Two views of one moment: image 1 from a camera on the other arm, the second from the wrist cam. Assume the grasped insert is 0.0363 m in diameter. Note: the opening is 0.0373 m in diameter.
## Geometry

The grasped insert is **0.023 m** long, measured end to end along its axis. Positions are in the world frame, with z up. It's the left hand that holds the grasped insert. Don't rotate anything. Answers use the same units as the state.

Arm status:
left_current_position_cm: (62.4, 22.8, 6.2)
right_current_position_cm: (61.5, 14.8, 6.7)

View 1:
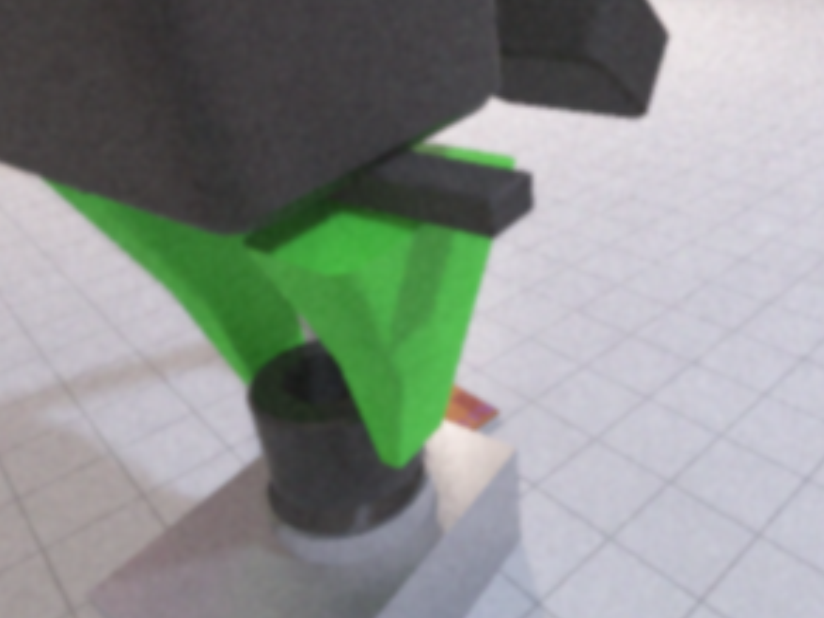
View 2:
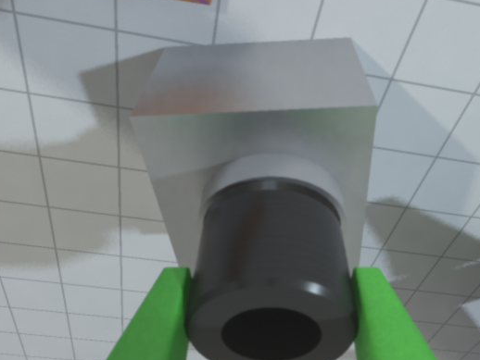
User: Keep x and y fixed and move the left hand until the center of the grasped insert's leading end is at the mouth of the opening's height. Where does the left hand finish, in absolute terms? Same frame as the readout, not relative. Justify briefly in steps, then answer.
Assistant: Now at (62.4, 22.8, 6.2)
Move by (0.0, 0.0, -0.5)
x: 62.4 + 0.0 = 62.4
y: 22.8 + 0.0 = 22.8
z: 6.2 - 0.5 = 5.7
Answer: (62.4, 22.8, 5.7)
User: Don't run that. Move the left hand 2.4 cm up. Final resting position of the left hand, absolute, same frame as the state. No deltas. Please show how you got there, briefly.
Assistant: Now at (62.4, 22.8, 6.2)
Move by (0.0, 0.0, 2.4)
x: 62.4 + 0.0 = 62.4
y: 22.8 + 0.0 = 22.8
z: 6.2 + 2.4 = 8.6
Answer: (62.4, 22.8, 8.6)
